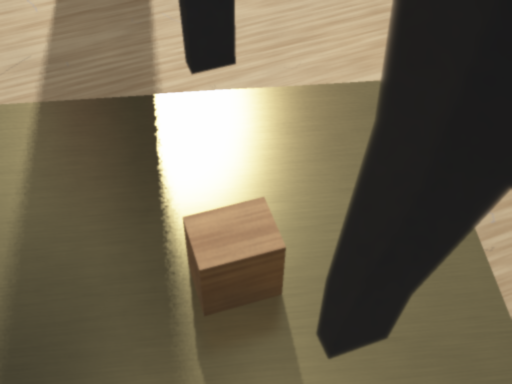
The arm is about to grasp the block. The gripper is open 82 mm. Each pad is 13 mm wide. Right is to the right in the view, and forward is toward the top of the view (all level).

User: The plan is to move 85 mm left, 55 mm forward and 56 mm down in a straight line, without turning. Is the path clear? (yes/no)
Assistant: yes
